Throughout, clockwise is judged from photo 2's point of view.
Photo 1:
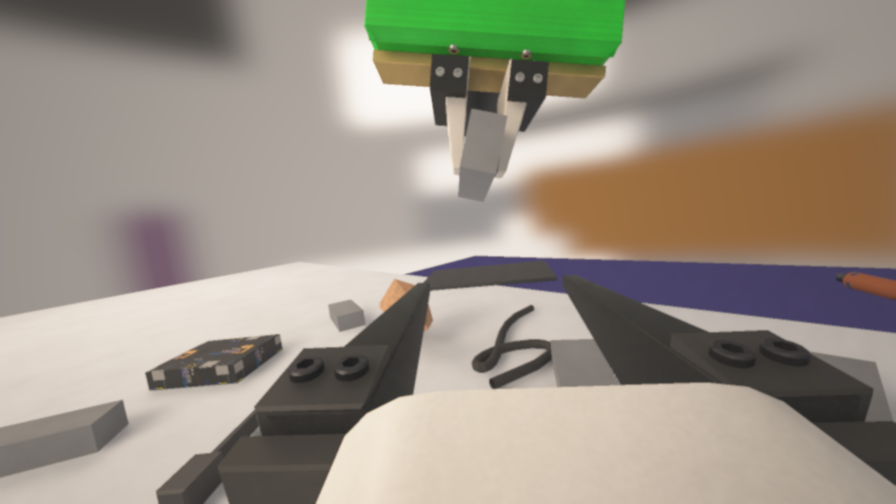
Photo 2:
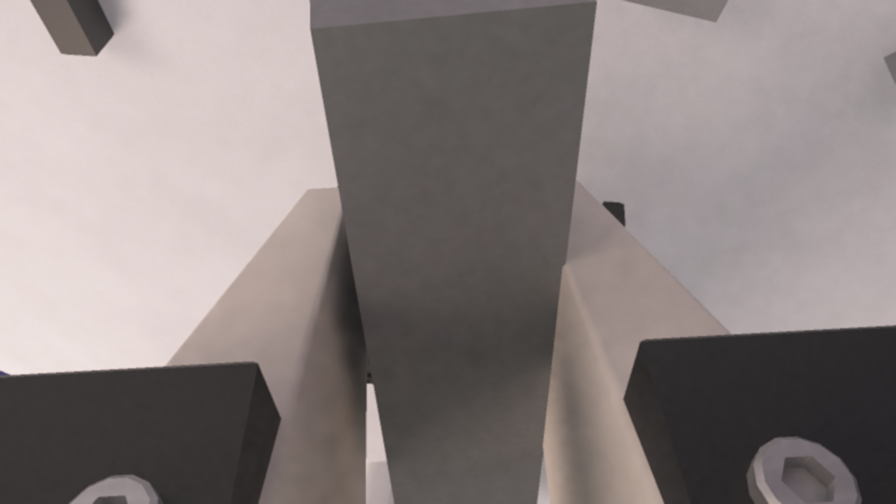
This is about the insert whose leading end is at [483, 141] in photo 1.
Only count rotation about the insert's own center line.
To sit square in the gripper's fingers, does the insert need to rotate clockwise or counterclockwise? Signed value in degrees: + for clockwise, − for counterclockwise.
+7
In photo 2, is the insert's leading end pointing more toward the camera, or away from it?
Away
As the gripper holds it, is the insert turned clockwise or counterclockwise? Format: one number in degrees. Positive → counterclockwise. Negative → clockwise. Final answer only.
+7
